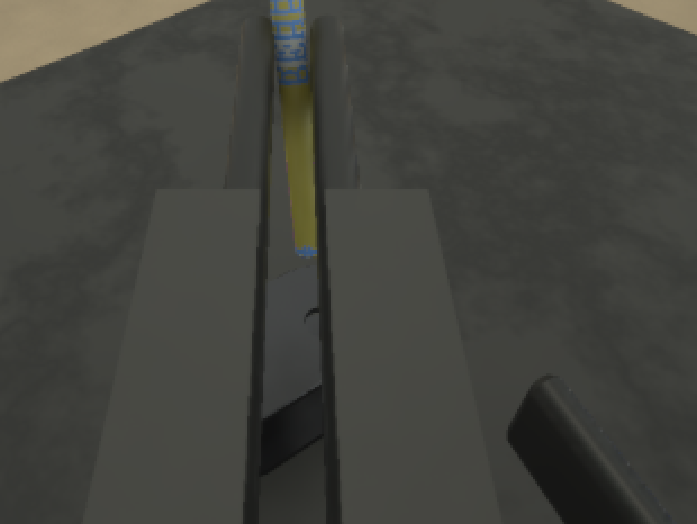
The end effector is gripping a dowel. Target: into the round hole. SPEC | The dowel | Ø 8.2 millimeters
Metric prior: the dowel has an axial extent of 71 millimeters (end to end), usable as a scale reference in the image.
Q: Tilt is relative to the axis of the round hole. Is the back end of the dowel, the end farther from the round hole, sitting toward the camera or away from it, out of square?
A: Away from it
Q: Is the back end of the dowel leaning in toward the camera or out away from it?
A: away
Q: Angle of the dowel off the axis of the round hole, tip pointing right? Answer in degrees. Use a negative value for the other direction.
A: +7
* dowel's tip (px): (311, 252)
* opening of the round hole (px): (321, 321)
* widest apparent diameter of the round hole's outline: 35 px
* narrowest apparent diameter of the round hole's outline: 29 px
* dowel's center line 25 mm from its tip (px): (302, 159)
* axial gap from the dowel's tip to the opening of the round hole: 27 mm
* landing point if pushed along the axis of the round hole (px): (309, 322)
